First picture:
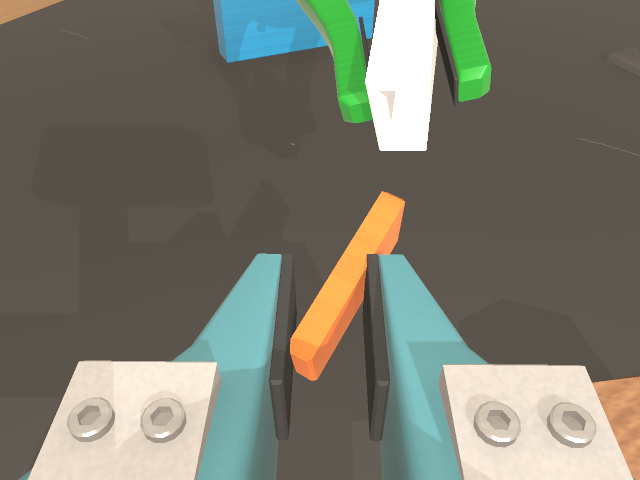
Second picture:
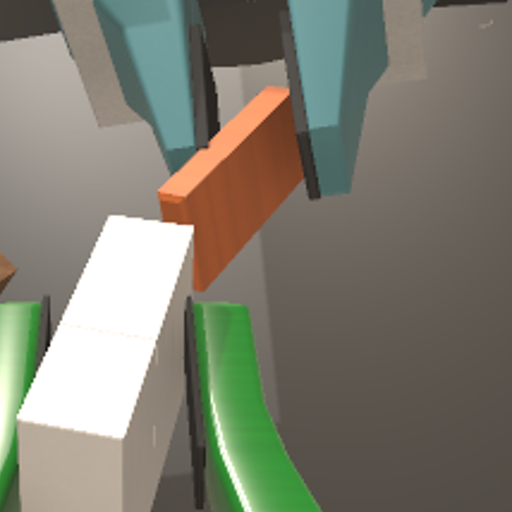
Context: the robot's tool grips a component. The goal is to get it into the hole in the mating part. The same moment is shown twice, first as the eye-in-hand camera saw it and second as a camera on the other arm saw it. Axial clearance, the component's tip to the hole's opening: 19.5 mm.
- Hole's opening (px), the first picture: [397, 119]
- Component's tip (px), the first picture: [392, 214]
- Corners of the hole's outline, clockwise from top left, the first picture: [377, 91], [409, 90], [415, 145], [387, 145]
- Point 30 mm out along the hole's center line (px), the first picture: [379, 247]
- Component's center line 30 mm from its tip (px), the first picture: [317, 339]
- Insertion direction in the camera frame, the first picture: [0.17, -0.89, 0.43]
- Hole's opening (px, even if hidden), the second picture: [151, 292]
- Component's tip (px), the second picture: [177, 245]
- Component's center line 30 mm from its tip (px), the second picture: [273, 145]
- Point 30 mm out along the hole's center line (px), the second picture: [194, 172]
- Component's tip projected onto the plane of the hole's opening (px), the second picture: [147, 330]
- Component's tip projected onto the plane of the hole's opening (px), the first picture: [402, 137]

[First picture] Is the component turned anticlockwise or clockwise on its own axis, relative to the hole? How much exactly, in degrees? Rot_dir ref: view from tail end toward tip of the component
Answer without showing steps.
Clockwise, 10°

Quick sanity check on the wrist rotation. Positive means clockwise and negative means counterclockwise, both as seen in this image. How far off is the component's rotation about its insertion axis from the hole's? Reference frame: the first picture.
10°

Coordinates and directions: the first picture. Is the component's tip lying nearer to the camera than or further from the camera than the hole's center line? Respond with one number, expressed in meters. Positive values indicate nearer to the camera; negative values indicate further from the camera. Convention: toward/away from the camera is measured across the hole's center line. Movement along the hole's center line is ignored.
-0.0058

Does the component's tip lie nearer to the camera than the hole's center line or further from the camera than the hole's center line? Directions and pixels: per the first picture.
Further

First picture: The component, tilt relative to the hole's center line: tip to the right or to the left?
Right

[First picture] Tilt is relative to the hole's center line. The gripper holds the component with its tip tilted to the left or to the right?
The tip is tilted to the right.
